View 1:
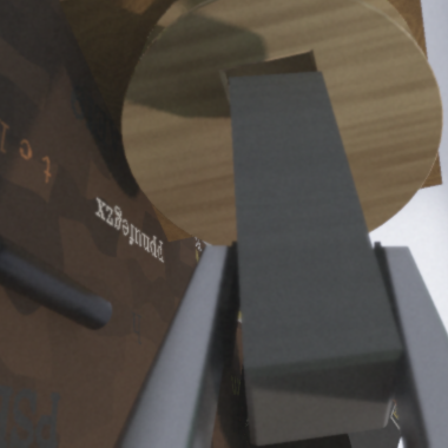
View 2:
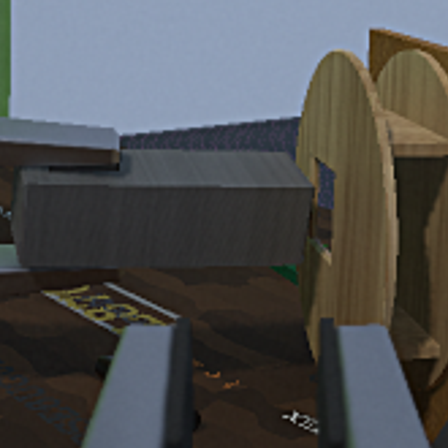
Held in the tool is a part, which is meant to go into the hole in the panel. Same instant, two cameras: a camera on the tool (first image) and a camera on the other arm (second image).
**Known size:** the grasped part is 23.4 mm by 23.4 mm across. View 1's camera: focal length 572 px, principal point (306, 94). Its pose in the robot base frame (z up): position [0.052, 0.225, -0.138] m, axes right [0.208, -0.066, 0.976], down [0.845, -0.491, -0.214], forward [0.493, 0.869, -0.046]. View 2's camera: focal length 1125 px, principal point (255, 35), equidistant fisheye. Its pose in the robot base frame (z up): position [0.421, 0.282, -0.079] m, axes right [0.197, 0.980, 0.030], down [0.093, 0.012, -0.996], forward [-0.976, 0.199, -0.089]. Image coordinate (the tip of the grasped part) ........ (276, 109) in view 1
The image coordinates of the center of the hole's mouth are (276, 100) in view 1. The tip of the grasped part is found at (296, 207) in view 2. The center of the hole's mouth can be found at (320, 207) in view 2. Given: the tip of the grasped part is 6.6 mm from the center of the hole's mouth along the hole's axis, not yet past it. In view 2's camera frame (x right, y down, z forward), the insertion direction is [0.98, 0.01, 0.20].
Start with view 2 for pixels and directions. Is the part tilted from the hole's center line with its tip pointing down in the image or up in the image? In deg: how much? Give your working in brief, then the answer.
Tip at (296, 207)
50 mm back along its center line: (118, 206)
If it were straight, that would be at (114, 210)
The difference has a component of 3.0 px up in the image
At about 3.76 px/mm, that's 3.0 / 3.76 = 0.8 mm
Its back end leans asin(0.8 / 50) = 1° that way, so its tip points down in the image
=> 1 degree down

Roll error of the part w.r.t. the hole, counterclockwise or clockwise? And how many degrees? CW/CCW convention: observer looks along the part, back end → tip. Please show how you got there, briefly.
Across its tip, its midline runs from (290, 241) to (302, 172)
Matched to the hole, that would run from (293, 244) to (299, 169)
So it's rolled about 12° clockwise
=> 12 degrees clockwise

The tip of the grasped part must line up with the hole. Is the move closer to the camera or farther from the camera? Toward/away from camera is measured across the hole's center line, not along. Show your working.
View 2: tip at (296, 207), hole at (320, 207)
View 1: tip at (276, 109), hole at (276, 100)
Let g be the gap along the axis, d the offset away from view 2's camera, and s the offset downward in view 2
s ≈ -0.3 mm
In view 2 it looks 6.7 mm out along the axis: 0.97 g + 0.25 d = 6.7
In view 1 it looks 2.3 mm out along the axis: 0.5 g - 0.78 d + 0.38 s = 2.3
Solving: g = 6.6 mm, d = 1.1 mm
=> Closer

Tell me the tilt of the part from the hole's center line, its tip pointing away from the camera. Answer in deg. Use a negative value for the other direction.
8
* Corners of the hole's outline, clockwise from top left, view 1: (222, 72), (309, 53), (326, 126), (246, 143)
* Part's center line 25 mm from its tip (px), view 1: (286, 174)
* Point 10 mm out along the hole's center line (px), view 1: (277, 119)
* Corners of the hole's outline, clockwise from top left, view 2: (311, 157), (333, 175), (329, 260), (308, 237)
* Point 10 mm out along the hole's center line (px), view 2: (285, 208)
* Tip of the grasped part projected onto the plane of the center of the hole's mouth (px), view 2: (319, 206)
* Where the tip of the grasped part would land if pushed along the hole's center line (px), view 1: (275, 96)
